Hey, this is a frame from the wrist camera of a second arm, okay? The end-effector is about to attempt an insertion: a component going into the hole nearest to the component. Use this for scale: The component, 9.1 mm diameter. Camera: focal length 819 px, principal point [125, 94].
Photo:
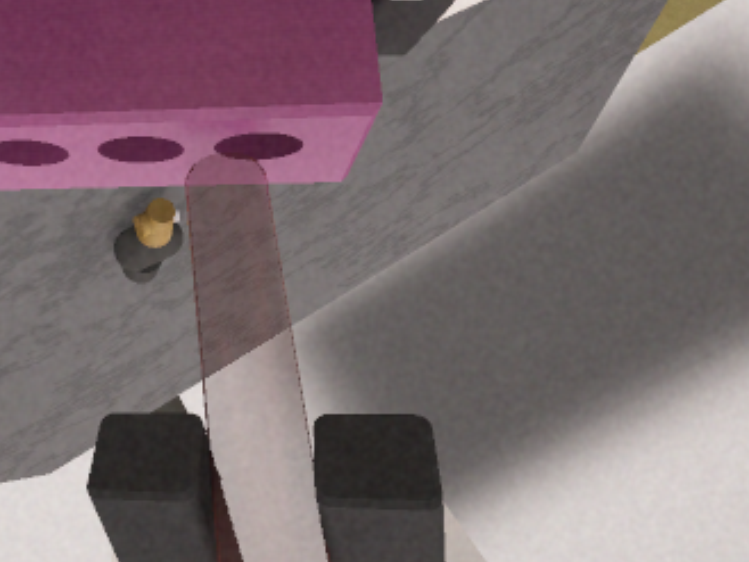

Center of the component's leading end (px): [224, 173]
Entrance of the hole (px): [258, 147]
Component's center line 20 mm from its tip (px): [246, 343]
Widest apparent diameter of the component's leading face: 73 px
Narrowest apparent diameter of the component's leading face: 41 px
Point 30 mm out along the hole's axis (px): [274, 436]
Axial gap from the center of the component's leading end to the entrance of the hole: 3 mm
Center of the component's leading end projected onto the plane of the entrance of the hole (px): [223, 151]
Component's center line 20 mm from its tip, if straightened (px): [231, 359]

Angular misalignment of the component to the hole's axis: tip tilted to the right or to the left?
Left

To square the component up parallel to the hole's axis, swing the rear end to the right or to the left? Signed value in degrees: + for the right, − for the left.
-5

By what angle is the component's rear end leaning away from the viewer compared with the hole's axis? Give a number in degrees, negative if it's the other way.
-19

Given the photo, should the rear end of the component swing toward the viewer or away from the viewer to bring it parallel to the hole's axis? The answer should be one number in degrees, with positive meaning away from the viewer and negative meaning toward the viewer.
19

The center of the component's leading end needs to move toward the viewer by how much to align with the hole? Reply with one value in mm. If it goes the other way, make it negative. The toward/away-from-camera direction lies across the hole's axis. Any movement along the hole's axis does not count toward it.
1
